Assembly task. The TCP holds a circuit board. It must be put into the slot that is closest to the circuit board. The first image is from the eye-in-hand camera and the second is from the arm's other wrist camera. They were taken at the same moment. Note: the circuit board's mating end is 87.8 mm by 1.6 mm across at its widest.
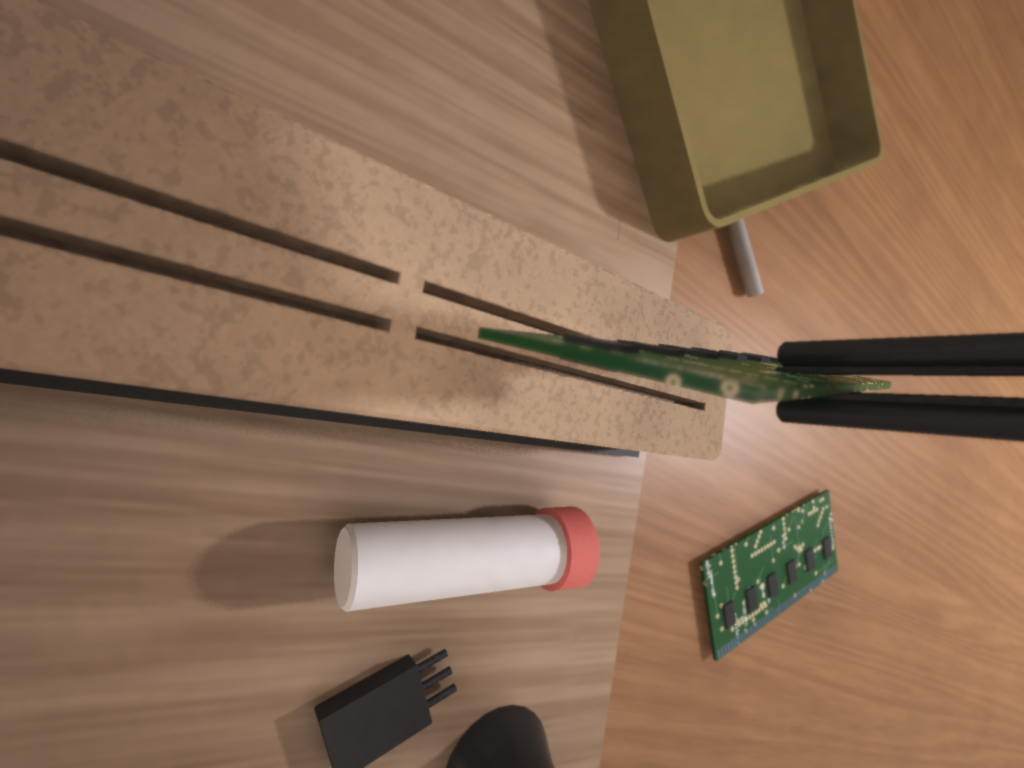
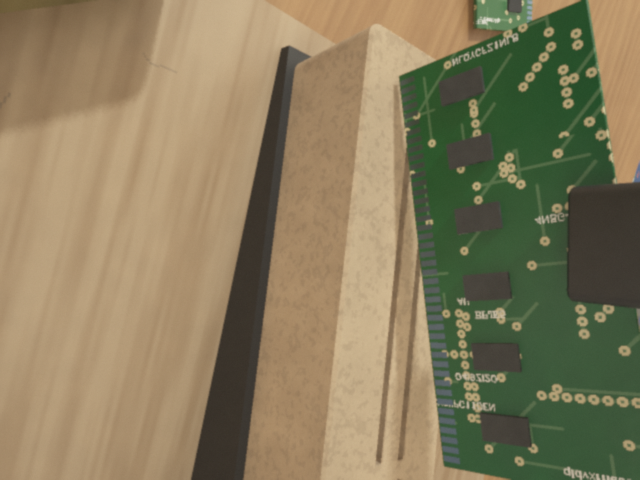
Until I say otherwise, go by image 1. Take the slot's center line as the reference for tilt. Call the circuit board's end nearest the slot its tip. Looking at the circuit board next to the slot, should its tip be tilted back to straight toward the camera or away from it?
Its tip should be tilted back away from the camera.

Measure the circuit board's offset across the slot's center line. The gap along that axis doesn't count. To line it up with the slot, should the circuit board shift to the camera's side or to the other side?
the camera's side

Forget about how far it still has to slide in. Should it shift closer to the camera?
Yes

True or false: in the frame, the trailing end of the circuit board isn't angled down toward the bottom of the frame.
False

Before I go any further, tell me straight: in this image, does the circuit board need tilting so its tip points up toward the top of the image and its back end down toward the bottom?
No

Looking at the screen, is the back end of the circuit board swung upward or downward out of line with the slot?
downward

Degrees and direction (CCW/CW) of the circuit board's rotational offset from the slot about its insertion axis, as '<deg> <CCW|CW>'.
9 CCW

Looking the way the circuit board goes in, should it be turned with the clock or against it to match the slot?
With it

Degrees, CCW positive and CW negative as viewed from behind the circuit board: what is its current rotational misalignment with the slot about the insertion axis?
9°
